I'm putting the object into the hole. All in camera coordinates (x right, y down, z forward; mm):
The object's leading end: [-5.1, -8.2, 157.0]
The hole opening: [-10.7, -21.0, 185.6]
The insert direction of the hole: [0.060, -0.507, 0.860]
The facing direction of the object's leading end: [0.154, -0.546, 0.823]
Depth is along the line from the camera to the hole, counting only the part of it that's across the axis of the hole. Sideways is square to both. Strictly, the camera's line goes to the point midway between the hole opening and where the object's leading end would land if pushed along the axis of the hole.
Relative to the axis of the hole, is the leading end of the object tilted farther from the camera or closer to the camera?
closer
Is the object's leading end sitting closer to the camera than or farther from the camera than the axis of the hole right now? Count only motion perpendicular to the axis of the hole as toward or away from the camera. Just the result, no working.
closer
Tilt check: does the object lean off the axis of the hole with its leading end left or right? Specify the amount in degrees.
right, 5°
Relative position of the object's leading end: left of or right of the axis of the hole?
right
